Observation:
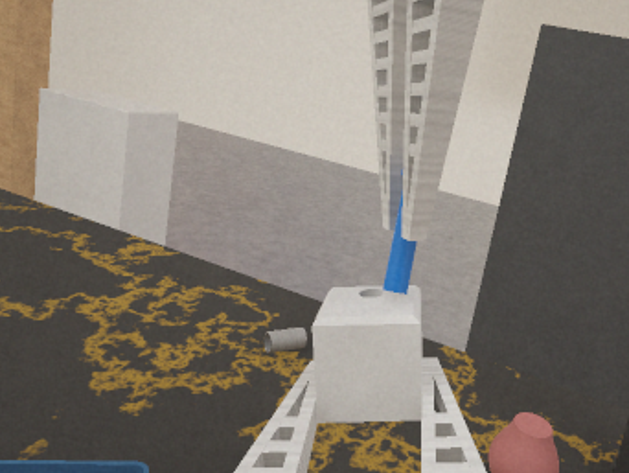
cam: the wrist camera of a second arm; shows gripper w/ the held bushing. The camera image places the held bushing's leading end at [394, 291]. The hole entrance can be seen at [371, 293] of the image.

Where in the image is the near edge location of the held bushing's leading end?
[396, 292]

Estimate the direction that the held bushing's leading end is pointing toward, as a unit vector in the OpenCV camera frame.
[-0.18, 0.97, -0.15]

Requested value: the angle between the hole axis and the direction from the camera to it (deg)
70 degrees

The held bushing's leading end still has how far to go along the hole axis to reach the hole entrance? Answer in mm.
2.6 mm

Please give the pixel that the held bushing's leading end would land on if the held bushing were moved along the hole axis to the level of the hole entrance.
[395, 300]

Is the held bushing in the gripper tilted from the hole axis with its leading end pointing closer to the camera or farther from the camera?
Closer

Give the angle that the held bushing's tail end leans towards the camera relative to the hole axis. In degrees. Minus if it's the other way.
-17

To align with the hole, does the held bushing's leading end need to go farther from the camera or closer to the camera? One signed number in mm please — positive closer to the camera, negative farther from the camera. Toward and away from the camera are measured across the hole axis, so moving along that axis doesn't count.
-7.0

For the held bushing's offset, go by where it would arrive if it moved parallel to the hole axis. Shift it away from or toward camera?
Away

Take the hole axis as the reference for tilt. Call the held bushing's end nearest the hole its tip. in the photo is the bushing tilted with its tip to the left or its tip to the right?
left

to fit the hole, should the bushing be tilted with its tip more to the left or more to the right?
right

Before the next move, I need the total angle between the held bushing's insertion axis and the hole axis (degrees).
22 degrees
